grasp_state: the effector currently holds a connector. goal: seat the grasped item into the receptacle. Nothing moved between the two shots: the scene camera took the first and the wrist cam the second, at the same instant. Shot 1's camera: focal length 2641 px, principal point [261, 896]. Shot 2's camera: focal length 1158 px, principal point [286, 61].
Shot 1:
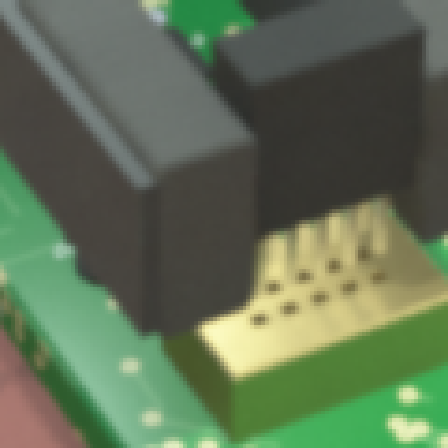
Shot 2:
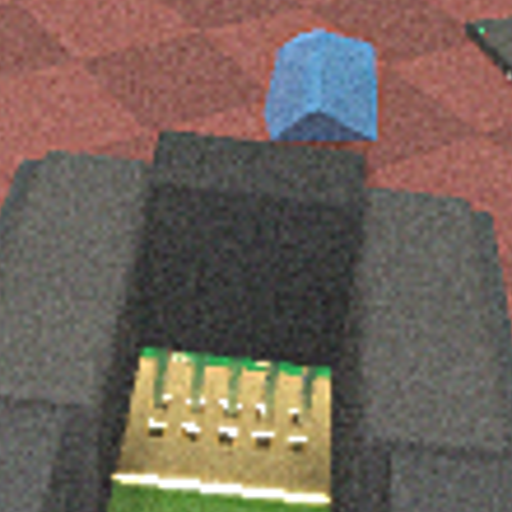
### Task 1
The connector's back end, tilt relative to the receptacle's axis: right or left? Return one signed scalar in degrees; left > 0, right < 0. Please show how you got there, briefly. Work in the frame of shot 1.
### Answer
Bottom at [311, 261]
20 mm back along its center line: [317, 98]
If it were straight, that would be at [317, 98]
The difference has a component of 0.5 px left
At about 10.5 px/mm, that's 0.5 / 10.5 = 0.0 mm
Its back end leans asin(0.0 / 20) = 0° that way
Answer: 0
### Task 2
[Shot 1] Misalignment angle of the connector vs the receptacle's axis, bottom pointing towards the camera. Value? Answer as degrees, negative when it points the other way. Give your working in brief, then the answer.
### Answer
If it were straight, the connector would be seen about 49° from end-on
It's seen about 49° from end-on
Its back end leans 49 - 49 = 0°
Answer: 0
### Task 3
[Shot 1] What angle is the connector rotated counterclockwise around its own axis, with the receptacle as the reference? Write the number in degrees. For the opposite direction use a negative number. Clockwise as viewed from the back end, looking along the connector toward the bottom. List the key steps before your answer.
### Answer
Across its bottom, its midline runs from [245, 284] to [375, 237]
Matched to the receptacle, that would run from [245, 284] to [375, 237]
So it's rolled about 0°
Answer: 0
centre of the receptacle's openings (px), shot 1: [310, 286]
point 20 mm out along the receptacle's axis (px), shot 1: [316, 126]
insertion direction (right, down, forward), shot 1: [-0.02, 0.58, 0.81]
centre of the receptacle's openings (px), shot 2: [228, 423]
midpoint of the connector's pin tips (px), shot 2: [232, 397]
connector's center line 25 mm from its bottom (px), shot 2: [257, 188]
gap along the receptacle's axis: 3.4 mm
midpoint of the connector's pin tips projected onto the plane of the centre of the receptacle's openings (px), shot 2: [229, 423]
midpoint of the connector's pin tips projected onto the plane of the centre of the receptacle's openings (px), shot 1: [309, 287]
